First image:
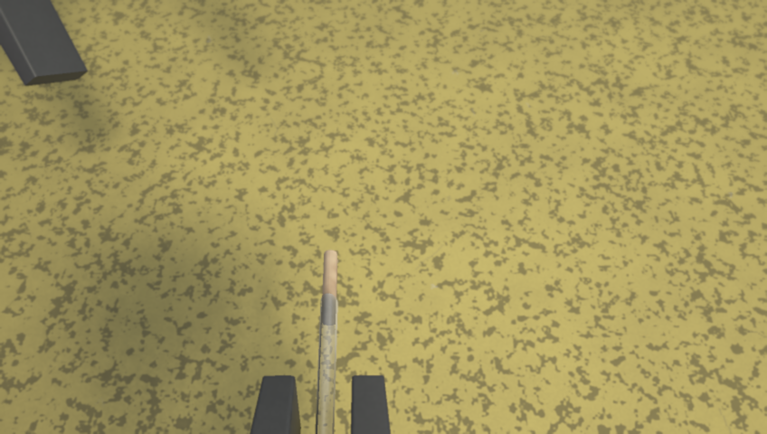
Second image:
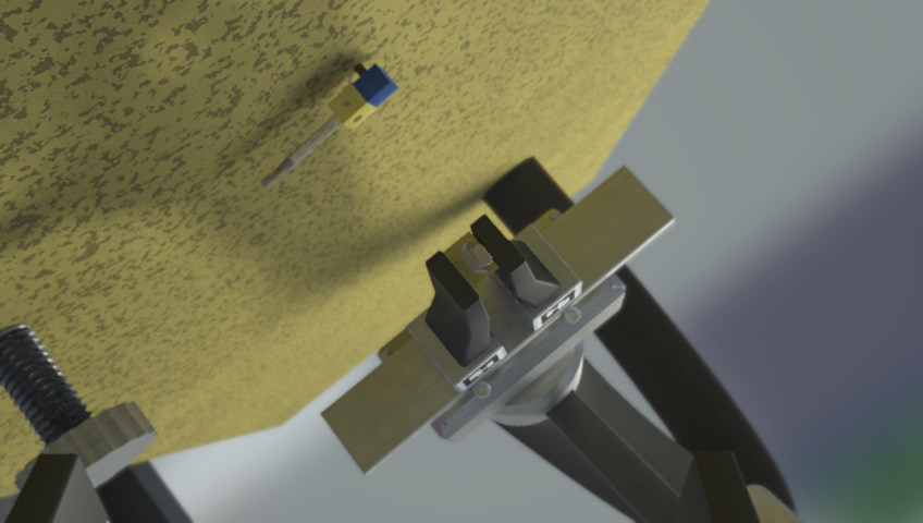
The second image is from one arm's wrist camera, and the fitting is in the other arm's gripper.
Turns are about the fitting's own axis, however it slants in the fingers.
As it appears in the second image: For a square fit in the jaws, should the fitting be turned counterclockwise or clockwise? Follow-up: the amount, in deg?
0.0°
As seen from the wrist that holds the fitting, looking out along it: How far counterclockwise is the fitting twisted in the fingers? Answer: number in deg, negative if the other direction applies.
0.0
